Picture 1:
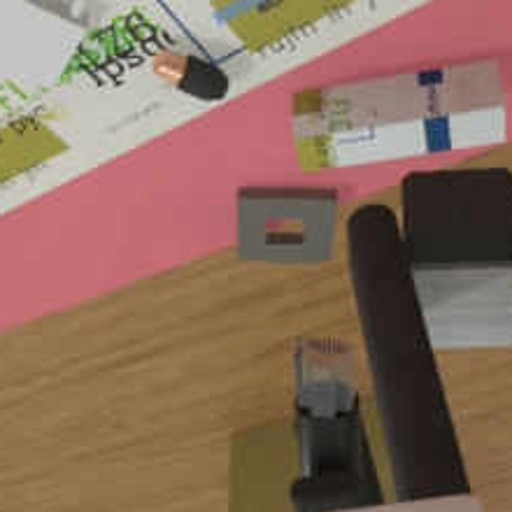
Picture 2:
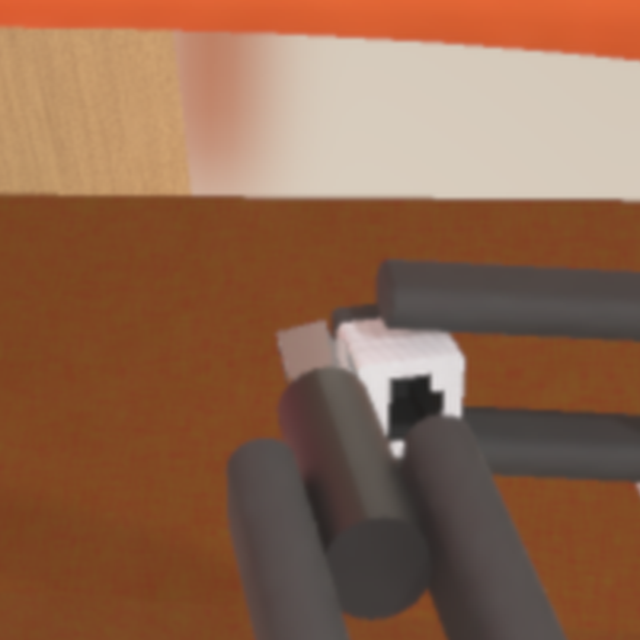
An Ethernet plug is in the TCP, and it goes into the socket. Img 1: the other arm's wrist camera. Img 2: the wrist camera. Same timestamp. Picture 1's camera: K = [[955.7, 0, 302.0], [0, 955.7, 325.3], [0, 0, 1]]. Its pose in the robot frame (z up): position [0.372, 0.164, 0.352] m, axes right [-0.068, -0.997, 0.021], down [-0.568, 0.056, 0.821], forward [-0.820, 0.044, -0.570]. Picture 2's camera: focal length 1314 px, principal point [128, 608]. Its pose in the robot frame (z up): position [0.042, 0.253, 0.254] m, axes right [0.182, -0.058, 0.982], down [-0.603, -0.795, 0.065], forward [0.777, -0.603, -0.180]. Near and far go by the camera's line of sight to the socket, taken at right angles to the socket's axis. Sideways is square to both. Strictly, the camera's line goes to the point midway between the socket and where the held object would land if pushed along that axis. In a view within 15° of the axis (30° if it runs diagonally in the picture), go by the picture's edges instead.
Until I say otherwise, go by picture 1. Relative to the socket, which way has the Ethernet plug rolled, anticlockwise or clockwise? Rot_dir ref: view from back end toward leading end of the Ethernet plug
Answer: Anticlockwise
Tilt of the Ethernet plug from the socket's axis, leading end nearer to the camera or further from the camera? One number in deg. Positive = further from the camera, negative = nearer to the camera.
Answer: -2.0
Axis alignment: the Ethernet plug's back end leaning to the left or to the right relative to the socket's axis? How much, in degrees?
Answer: 0.9° left
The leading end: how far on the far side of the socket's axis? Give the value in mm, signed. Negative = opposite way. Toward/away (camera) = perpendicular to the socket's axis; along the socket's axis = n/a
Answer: 21.2
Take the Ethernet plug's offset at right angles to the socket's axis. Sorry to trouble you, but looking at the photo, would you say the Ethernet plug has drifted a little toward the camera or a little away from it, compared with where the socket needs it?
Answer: away
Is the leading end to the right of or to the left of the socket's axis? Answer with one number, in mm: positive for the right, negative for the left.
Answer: -24.8
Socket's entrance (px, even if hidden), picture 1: [457, 313]
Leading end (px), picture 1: [324, 349]
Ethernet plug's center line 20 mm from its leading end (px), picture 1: [327, 414]
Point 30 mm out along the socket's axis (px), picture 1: [451, 435]
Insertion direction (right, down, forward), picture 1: [-0.07, -0.76, -0.65]
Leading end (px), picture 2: [307, 363]
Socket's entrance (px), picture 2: [409, 408]
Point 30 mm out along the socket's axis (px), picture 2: [459, 506]
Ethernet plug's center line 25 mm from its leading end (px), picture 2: [338, 453]
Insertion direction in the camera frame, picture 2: [-0.08, -0.60, 0.80]
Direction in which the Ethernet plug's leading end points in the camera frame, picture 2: [-0.04, -0.59, 0.81]
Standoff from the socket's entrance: 26.6 mm
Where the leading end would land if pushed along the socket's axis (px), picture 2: [275, 285]
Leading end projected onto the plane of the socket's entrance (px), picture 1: [316, 244]
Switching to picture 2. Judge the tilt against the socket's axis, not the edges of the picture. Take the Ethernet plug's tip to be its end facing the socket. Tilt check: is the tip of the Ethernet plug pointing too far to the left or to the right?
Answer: right
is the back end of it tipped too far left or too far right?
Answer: left
